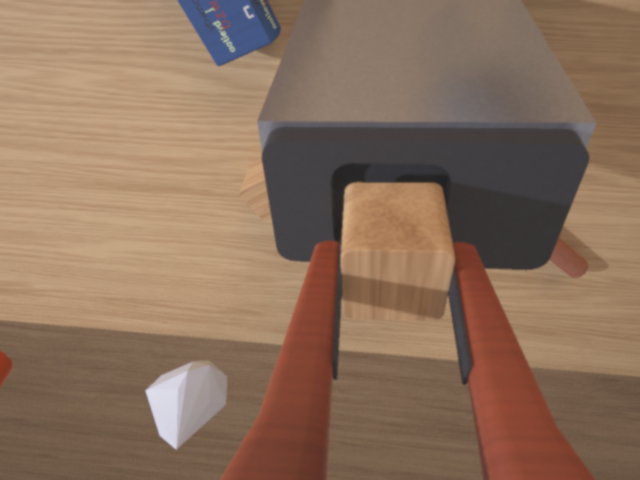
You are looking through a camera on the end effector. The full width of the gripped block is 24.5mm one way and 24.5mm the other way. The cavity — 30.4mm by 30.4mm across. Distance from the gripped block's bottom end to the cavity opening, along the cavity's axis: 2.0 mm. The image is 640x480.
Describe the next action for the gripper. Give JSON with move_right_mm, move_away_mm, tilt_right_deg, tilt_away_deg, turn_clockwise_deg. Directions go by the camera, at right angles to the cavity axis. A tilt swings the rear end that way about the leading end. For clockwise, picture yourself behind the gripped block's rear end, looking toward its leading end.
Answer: {"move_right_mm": -0.8, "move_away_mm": -1.2, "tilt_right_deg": -2, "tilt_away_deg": 0, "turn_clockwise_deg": 0}
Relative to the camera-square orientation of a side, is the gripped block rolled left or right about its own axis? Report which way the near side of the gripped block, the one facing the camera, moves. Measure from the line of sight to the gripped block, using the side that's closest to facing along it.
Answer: right
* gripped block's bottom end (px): (391, 219)
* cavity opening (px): (388, 211)
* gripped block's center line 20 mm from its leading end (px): (394, 275)
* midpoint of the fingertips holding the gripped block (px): (393, 250)
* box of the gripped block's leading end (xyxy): [344, 182, 444, 252]
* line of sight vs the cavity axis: 40 degrees
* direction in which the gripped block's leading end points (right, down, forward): [0.07, -0.69, 0.72]
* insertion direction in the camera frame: [0.10, -0.69, 0.72]
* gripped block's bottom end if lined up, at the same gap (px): (388, 215)
